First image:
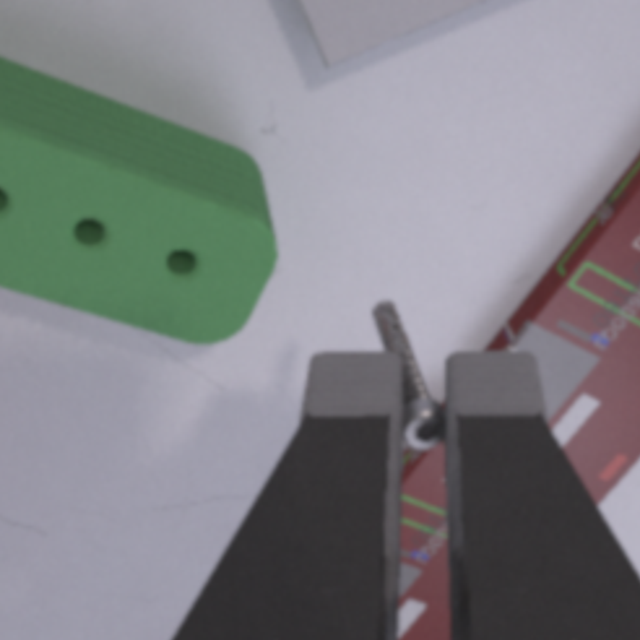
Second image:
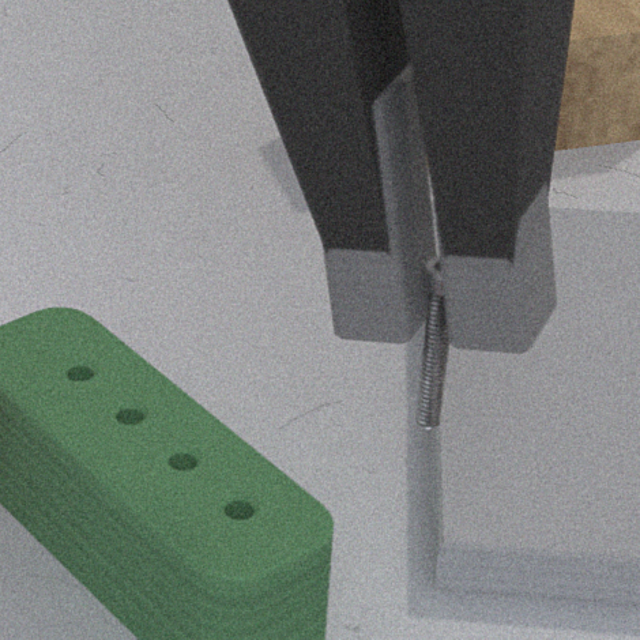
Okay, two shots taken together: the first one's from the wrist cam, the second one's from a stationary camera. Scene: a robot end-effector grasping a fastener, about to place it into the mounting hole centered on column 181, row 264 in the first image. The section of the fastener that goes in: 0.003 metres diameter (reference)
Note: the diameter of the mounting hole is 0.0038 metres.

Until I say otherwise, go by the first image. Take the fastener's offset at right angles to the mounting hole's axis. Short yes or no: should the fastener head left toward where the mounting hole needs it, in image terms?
Yes
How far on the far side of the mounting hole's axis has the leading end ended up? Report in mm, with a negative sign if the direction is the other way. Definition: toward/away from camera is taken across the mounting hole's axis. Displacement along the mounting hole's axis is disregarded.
-0.2
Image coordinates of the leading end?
x=384, y=310
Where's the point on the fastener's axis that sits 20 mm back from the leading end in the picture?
x=422, y=419
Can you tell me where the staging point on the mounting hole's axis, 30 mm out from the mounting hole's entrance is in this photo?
x=189, y=410
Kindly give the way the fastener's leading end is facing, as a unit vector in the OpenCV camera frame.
[-0.21, -0.51, 0.83]
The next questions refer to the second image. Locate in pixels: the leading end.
x=428, y=422
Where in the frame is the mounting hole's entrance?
x=239, y=506
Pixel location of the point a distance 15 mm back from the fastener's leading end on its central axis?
x=439, y=317
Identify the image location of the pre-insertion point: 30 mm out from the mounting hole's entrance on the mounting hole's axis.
x=247, y=310
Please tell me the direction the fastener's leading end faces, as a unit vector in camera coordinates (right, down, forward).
[0.01, 0.84, 0.54]
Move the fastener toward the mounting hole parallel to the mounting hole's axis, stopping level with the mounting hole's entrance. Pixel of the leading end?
x=415, y=548
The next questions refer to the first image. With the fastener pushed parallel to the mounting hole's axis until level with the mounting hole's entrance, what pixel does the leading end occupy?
x=356, y=229
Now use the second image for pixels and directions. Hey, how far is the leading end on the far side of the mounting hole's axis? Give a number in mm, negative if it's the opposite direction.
-4.8
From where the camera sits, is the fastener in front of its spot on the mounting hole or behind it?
in front
